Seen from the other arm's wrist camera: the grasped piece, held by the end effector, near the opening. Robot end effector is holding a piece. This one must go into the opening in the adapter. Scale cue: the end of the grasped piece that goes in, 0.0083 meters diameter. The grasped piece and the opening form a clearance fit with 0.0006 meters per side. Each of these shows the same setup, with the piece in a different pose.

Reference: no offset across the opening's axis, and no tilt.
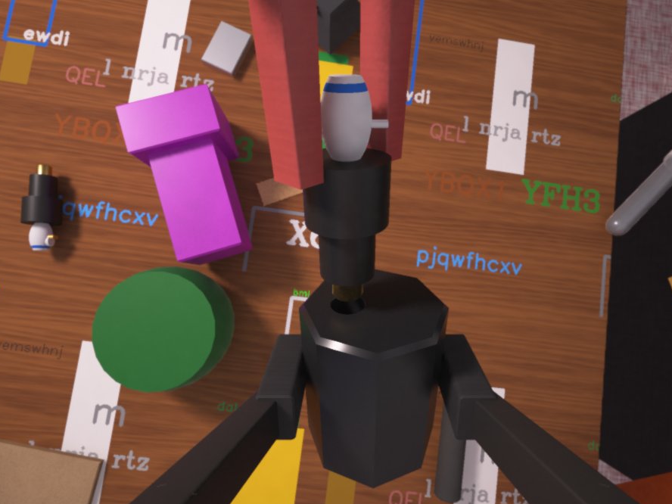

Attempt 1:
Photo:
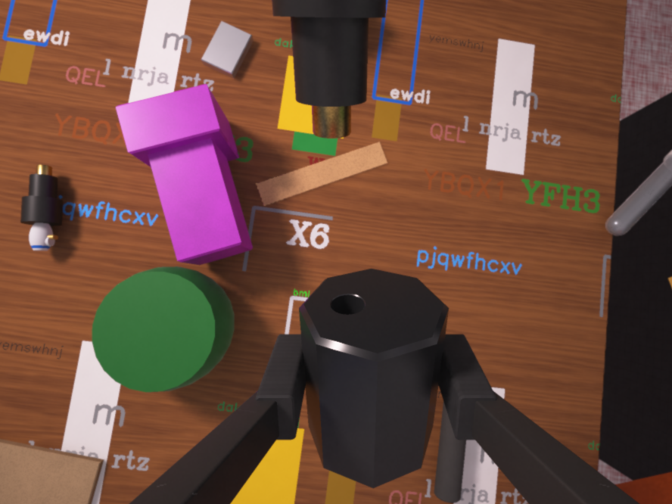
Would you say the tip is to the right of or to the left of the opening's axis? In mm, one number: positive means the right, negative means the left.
-3.1
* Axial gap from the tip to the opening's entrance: 47.2 mm

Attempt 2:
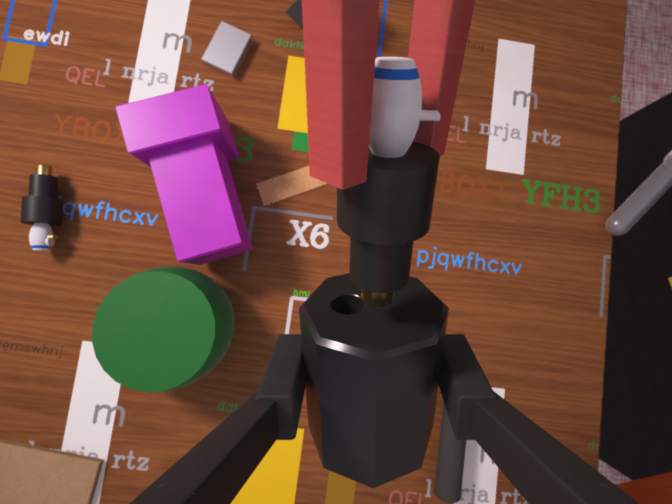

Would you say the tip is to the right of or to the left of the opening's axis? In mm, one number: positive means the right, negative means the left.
7.9
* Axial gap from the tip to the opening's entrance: 7.2 mm
